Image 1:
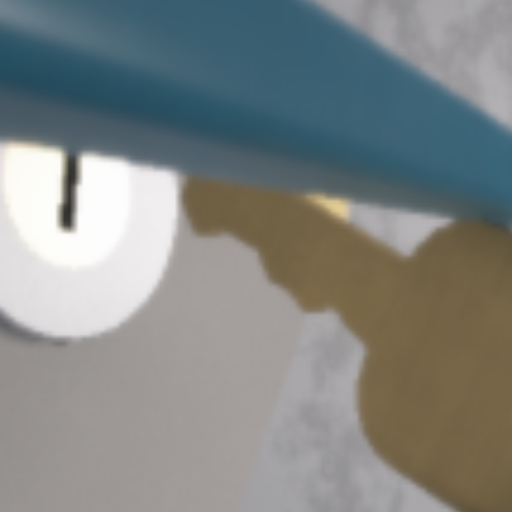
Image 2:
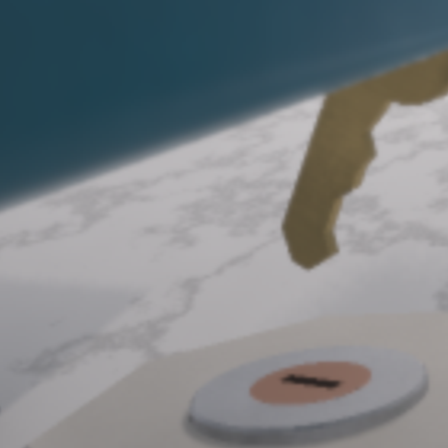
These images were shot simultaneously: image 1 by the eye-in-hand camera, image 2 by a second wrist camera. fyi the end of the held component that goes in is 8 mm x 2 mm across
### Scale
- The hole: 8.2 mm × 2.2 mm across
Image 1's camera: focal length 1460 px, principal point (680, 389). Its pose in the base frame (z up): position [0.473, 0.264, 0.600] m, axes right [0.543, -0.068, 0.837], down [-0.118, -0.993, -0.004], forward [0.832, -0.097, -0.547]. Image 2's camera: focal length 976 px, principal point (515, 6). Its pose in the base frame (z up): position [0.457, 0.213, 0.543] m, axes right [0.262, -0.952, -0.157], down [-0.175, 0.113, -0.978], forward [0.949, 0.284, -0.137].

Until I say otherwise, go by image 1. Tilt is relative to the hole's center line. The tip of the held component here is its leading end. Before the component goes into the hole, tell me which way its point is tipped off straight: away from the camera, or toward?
Away
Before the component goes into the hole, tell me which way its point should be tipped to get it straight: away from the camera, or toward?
Toward
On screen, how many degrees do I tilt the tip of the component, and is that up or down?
27°, down
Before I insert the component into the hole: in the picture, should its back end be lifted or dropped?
Lifted
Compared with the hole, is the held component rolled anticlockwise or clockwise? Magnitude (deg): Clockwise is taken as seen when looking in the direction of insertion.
anticlockwise, 6°
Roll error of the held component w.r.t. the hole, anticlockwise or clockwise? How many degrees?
anticlockwise, 6°
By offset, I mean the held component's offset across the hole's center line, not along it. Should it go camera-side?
No.
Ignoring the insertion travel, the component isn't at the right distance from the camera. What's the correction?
Move it farther from the camera.
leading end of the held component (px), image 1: (193, 185)
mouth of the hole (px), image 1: (69, 185)
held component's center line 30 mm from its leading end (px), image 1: (463, 355)
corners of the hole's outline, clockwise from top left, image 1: (64, 136), (83, 142), (75, 235), (55, 230)
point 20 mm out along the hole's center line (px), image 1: (260, 176)
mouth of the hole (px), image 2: (311, 382)
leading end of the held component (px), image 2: (304, 263)
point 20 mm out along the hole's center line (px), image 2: (301, 209)
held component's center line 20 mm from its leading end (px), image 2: (358, 108)
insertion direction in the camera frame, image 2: [0.07, 1.00, -0.03]
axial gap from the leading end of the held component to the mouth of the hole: 13.9 mm
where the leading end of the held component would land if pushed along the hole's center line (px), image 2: (312, 384)
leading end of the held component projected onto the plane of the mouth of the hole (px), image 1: (62, 191)
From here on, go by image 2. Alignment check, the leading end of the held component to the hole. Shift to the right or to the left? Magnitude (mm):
0.0 mm
